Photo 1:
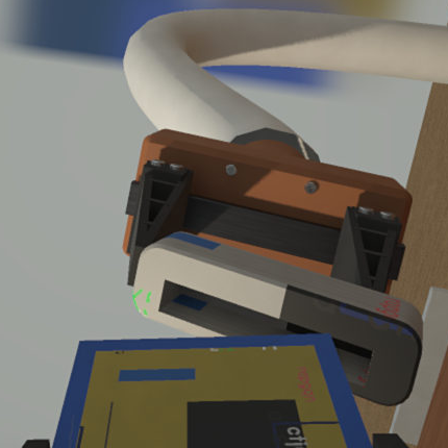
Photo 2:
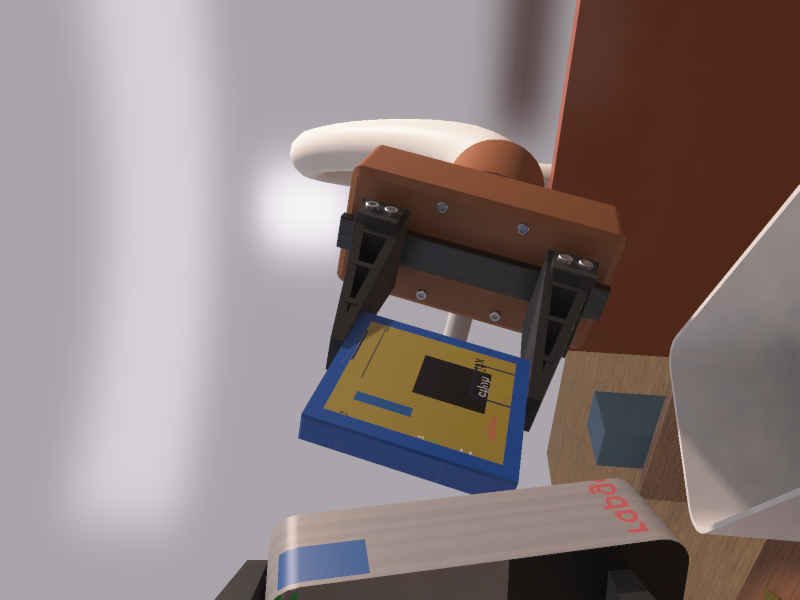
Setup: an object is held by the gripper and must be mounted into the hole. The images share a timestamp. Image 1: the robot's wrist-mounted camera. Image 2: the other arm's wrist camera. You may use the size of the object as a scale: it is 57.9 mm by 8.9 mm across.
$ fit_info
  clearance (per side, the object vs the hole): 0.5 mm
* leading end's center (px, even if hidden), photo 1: [203, 352]
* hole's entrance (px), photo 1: [258, 329]
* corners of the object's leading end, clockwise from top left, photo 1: [82, 341], [326, 334], [326, 362], [85, 368]
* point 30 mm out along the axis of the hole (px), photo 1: [227, 371]
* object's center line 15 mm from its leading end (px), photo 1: [205, 395]
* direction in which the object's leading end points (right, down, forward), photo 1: [0.05, -0.29, 0.96]
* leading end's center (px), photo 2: [403, 461]
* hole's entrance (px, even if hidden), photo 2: [455, 527]
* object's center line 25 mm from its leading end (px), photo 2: [423, 402]
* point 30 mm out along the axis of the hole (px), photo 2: [427, 450]
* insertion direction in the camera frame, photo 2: [0.15, 0.31, -0.94]
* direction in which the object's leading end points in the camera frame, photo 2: [-0.23, 0.47, -0.85]
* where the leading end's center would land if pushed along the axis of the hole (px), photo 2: [426, 540]
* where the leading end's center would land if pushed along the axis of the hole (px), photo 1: [238, 313]

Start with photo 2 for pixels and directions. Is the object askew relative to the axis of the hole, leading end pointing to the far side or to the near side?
far side

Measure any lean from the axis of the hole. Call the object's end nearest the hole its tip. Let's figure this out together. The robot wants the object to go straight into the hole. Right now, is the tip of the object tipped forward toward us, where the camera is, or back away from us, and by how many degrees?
Back away from us, 3.9 degrees.

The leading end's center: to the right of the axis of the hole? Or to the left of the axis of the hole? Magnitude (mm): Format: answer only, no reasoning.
left, 6.7 mm

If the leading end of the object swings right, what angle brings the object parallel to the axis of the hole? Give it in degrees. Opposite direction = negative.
24.4

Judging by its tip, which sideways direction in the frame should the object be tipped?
Right

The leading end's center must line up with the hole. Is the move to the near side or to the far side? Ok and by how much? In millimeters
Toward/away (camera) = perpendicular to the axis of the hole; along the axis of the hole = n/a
near side, 0.7 mm

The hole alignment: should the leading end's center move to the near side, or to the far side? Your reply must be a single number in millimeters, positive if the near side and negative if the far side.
0.7

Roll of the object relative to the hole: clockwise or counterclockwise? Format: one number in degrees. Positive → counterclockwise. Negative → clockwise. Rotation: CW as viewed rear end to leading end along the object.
12.6

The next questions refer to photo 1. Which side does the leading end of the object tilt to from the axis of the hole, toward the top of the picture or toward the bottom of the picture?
up

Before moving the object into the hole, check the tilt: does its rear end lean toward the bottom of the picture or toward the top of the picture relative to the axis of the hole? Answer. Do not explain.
down
